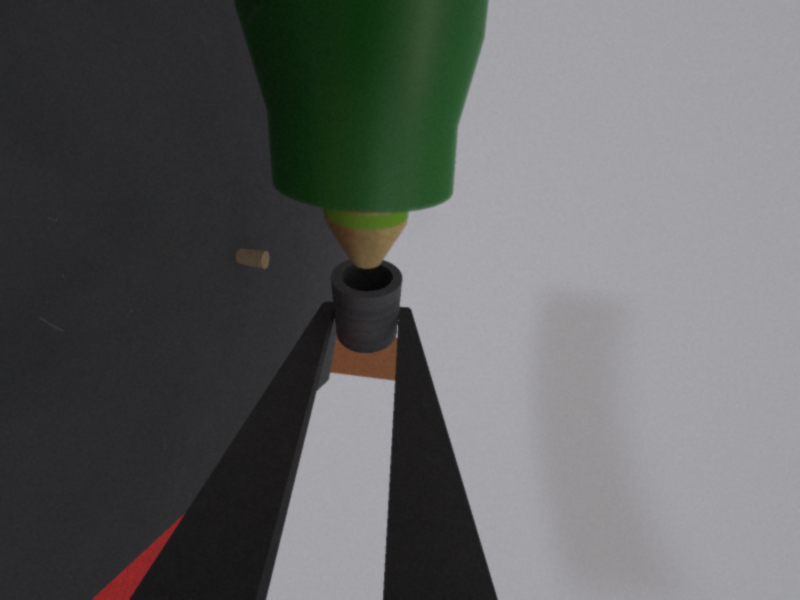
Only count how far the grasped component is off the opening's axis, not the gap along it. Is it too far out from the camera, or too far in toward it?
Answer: Too far in toward the camera, 25.0 mm.
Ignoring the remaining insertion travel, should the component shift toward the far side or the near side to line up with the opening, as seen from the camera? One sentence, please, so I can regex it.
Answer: It should shift toward the far side.
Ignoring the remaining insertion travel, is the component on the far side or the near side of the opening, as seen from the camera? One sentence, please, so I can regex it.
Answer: It is on the near side.
